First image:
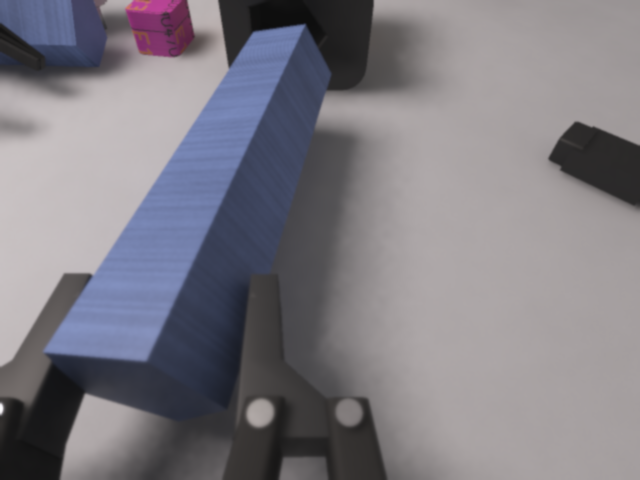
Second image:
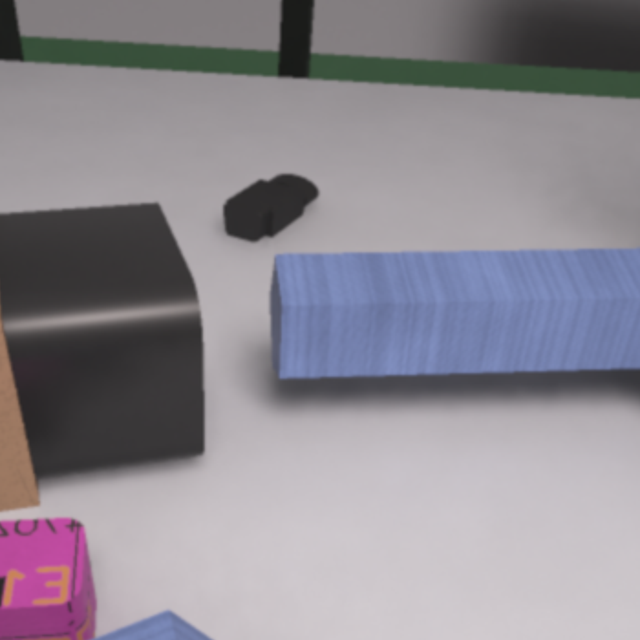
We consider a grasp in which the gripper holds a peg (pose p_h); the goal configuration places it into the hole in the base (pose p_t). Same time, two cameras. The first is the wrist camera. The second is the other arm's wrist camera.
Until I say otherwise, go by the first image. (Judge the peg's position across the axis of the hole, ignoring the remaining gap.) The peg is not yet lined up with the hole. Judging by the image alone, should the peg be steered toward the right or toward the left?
Toward the left
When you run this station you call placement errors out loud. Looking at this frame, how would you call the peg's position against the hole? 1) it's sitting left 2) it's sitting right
2
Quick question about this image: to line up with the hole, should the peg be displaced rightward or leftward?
It should be displaced leftward.
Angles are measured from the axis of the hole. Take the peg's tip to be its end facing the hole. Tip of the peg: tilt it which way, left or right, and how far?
10° to the left
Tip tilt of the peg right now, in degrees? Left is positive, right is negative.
-10°
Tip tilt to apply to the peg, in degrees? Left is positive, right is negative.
+10°
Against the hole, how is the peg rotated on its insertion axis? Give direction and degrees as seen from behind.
Clockwise 5°
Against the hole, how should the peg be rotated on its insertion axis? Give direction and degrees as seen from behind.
Anticlockwise 5°
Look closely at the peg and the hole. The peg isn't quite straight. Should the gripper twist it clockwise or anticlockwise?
anticlockwise
